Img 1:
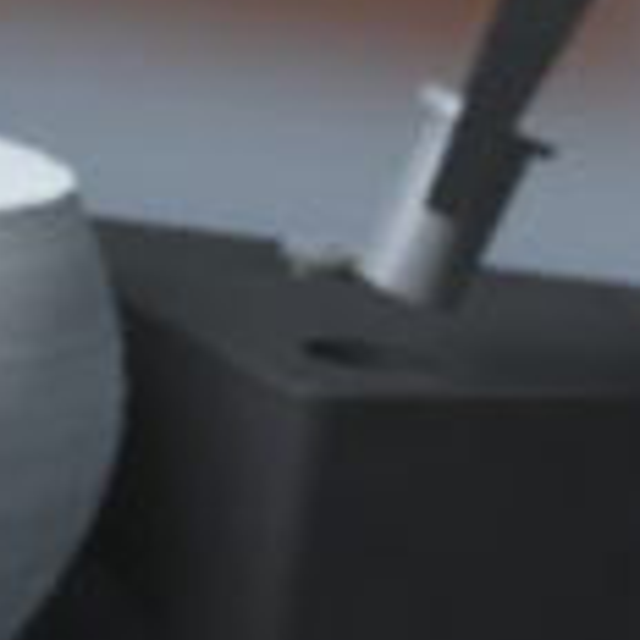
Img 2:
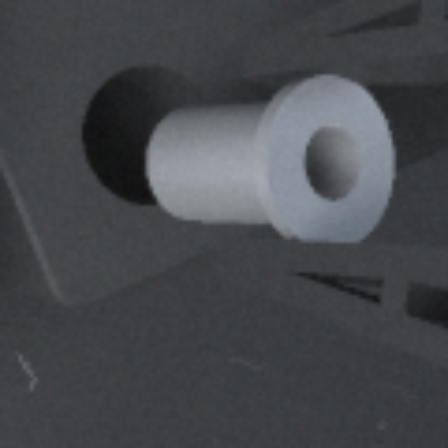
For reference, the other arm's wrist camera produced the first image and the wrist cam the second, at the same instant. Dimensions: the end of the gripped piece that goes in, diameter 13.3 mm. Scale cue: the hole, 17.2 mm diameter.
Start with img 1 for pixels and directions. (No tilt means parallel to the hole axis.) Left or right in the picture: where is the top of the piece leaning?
Right

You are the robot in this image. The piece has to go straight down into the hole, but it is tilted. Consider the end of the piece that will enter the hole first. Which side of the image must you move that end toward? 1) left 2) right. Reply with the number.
2

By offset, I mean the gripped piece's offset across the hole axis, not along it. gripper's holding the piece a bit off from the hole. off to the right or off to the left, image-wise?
to the right

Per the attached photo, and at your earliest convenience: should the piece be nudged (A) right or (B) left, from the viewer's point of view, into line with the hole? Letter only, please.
B

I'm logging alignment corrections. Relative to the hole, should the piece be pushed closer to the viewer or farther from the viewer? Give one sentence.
It should be pushed farther from the viewer.

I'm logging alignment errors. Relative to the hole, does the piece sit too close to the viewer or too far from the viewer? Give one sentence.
It sits too close to the viewer.
